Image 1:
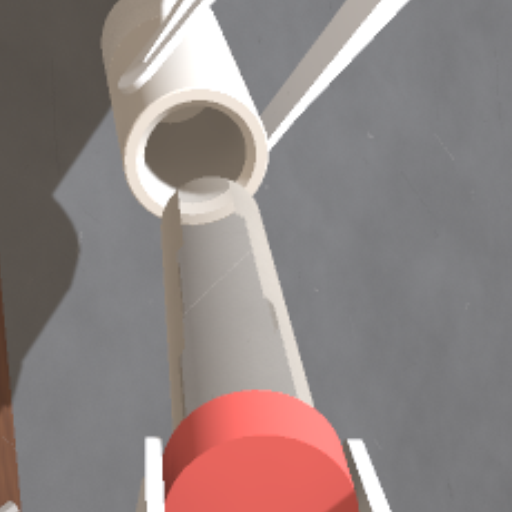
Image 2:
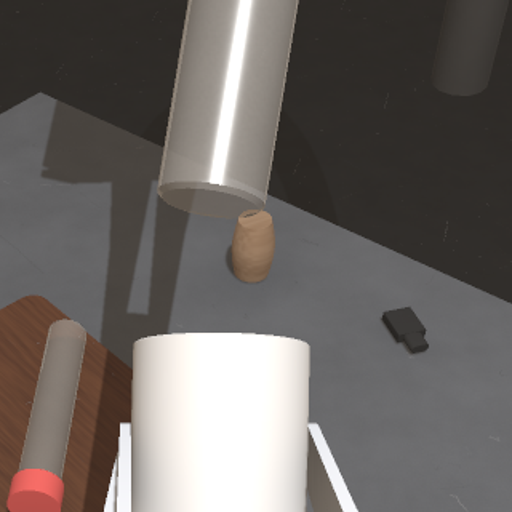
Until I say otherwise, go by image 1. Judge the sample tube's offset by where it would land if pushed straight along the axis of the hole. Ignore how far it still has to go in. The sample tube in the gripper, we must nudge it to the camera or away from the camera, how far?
To the camera, 3.3 mm.
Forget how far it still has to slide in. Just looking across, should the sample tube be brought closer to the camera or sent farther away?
closer
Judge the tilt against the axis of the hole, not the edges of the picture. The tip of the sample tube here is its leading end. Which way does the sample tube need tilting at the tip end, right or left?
Left
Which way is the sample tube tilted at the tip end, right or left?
Right
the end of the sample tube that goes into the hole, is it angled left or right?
right
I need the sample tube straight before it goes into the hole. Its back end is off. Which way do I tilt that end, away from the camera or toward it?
Away from the camera.
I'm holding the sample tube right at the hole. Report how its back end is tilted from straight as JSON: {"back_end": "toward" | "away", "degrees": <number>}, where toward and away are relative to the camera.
{"back_end": "toward", "degrees": 8}
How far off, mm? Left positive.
1.2 mm
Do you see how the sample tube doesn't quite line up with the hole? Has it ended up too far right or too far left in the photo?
It's ended up too far left.
